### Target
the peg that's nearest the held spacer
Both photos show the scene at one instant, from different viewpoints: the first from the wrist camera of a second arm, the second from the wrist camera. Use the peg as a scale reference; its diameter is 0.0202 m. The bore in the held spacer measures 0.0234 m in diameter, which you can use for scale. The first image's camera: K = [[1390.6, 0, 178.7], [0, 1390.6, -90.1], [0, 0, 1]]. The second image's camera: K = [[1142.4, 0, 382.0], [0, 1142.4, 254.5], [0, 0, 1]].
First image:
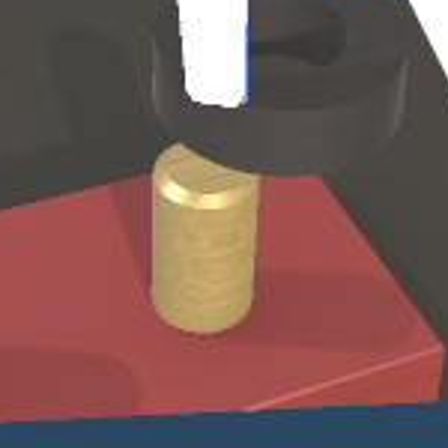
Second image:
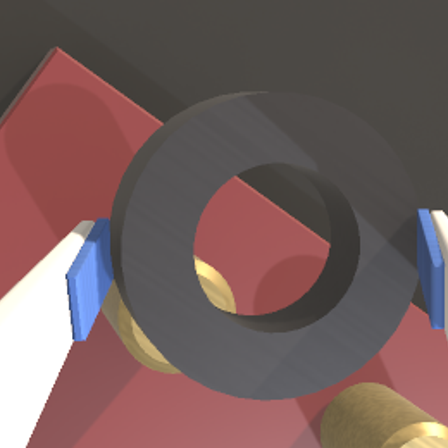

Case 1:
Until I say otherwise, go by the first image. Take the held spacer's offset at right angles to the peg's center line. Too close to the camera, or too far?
Too close.
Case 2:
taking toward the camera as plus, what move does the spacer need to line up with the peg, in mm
-13 mm
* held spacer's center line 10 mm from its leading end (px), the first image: [279, 48]
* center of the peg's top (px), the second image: [180, 317]
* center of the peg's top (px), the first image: [206, 164]
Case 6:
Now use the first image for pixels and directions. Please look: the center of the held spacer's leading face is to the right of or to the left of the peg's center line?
right
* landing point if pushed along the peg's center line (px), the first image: [268, 217]
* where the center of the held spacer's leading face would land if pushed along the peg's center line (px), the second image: [215, 218]
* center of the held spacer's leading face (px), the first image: [276, 96]
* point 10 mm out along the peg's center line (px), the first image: [208, 123]
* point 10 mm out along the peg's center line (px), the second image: [191, 329]
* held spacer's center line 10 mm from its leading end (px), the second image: [272, 245]
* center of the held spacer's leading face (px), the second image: [255, 237]
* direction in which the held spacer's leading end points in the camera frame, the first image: [-0.02, 0.87, 0.50]
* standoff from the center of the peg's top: 27 mm
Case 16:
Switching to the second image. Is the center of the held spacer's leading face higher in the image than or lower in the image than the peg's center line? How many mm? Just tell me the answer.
higher, 17 mm
